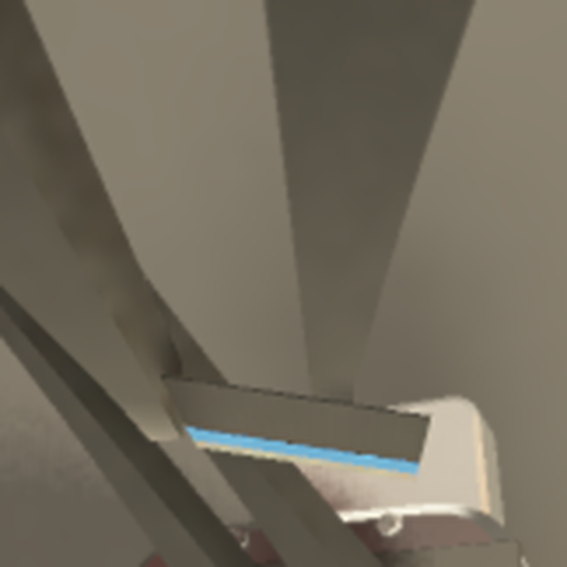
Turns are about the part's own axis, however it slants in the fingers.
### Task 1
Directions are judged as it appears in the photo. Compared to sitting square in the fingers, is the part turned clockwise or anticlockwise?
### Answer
Clockwise
